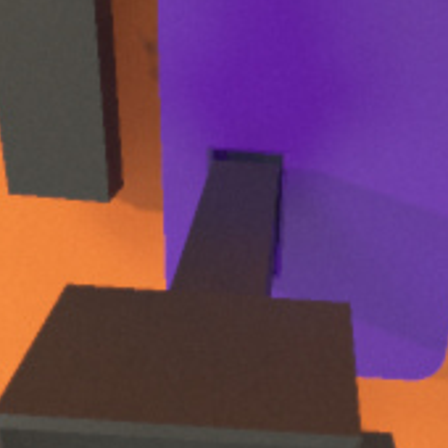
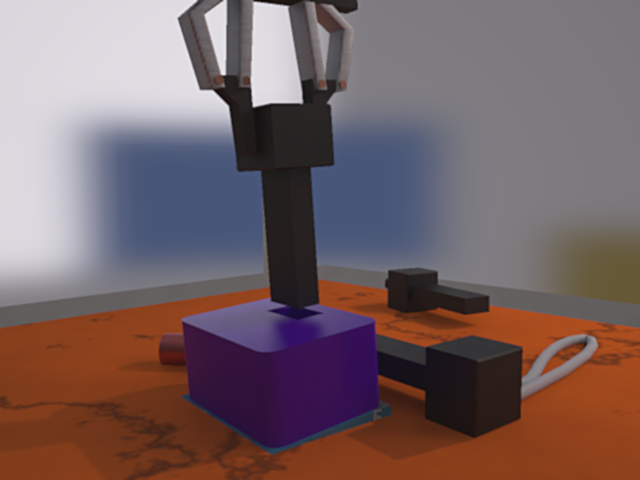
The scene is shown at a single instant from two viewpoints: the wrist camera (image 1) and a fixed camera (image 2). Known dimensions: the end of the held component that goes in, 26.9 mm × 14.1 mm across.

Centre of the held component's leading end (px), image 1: [244, 222]
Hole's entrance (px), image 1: [245, 216]
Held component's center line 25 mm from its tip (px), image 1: [235, 269]
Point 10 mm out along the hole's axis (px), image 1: [242, 233]
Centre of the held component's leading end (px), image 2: [294, 302]
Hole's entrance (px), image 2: [294, 311]
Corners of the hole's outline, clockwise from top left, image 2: [268, 310], [291, 305], [321, 313], [298, 319]
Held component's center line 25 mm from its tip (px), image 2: [291, 258]
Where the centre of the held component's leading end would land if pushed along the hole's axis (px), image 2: [295, 312]
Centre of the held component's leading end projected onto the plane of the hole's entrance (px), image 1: [245, 214]
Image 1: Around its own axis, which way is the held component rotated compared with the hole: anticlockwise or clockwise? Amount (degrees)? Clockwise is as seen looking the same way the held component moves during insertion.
0°
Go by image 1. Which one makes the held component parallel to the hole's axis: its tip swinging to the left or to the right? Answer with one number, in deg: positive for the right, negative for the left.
0
